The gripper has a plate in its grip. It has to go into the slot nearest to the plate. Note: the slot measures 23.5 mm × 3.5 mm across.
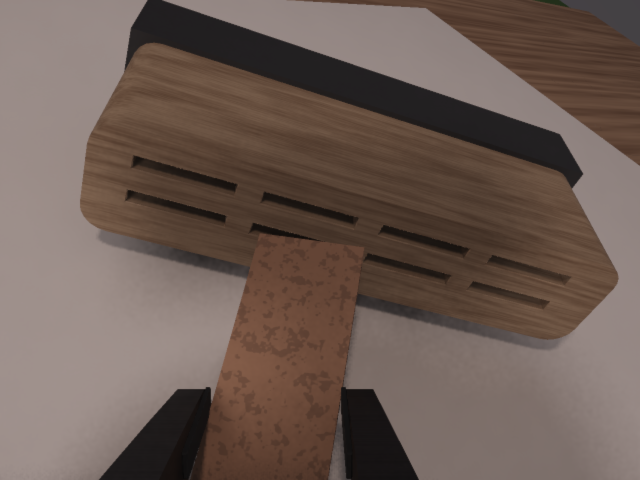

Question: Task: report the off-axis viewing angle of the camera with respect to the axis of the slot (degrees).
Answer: 38°
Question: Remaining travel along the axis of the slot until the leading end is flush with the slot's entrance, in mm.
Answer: 13 mm
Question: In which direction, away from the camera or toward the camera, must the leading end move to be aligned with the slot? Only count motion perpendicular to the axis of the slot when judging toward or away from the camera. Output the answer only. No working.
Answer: Away
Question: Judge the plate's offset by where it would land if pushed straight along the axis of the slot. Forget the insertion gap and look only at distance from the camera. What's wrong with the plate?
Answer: Too close to the camera.
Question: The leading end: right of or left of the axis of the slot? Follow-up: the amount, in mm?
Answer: 0 mm
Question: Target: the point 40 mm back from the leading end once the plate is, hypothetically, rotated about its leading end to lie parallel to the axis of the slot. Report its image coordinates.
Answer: [310, 399]
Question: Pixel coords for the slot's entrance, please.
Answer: [310, 211]
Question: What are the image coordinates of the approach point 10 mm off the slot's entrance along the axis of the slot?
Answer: [310, 238]
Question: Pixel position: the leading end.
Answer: [311, 243]
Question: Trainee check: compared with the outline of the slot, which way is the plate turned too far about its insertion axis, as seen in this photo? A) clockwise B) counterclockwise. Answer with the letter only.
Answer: B
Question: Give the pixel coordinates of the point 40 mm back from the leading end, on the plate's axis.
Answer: [272, 422]
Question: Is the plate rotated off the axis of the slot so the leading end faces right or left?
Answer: Right
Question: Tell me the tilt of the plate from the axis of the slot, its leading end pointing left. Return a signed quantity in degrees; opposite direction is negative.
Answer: -10
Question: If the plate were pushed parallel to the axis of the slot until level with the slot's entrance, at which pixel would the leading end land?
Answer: [312, 208]
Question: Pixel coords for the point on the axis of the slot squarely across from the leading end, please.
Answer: [309, 246]
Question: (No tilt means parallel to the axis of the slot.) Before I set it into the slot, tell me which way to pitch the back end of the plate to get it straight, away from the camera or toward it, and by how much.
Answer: Toward the camera by 15°
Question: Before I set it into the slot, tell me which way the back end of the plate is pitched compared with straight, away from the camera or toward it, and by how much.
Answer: Away from the camera by 15°
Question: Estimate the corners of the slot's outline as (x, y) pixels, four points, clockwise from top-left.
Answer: [264, 192], [359, 218], [353, 229], [260, 203]
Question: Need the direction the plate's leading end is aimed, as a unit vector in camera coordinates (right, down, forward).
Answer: [0.18, -0.81, 0.56]
